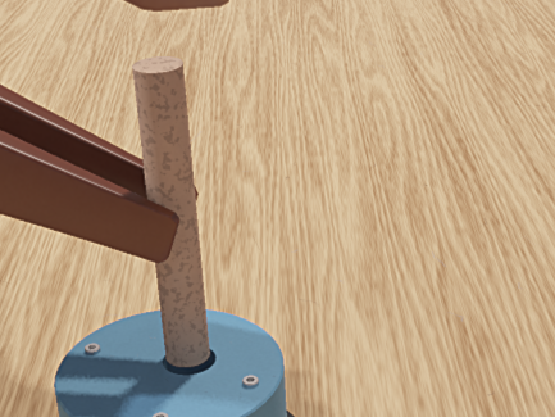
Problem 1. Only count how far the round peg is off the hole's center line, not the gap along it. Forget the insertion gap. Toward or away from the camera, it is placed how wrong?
Too far away from the camera
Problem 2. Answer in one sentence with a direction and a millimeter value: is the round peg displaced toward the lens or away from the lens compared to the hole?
It is displaced 1.2 mm away from the lens.
